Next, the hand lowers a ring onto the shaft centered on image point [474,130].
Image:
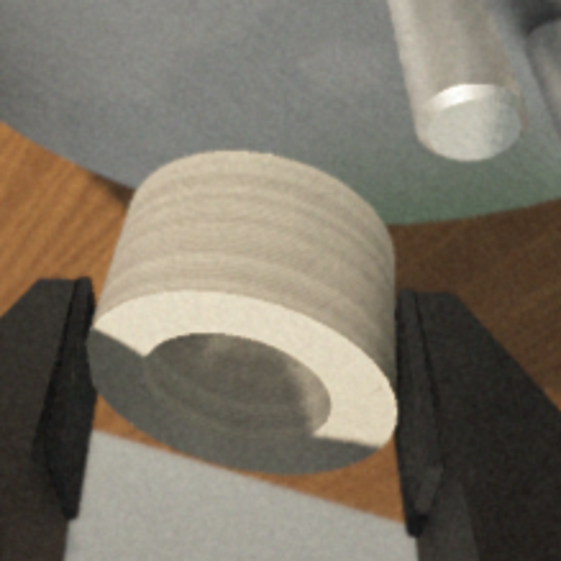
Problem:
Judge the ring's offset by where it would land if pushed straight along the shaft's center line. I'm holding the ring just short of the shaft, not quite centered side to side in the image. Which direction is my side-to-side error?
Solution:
Leftward.
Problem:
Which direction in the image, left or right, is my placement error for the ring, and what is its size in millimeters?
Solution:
Left, 28.8 mm
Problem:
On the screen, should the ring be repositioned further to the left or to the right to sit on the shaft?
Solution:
It should be repositioned further to the right.
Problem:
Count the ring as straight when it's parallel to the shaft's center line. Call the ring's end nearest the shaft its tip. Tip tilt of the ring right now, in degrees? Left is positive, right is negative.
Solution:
-7°
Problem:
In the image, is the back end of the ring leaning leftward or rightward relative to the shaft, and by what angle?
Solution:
Leftward, 7°
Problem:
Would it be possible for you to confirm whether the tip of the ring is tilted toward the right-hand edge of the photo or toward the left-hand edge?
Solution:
It is tilted toward the right-hand edge.
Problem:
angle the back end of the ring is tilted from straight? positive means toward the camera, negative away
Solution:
+4°
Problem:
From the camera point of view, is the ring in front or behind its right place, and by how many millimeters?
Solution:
Behind, 11.5 mm
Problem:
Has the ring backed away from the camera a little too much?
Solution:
Yes
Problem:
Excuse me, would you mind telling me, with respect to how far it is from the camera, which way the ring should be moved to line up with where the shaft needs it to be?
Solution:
Nearer the camera
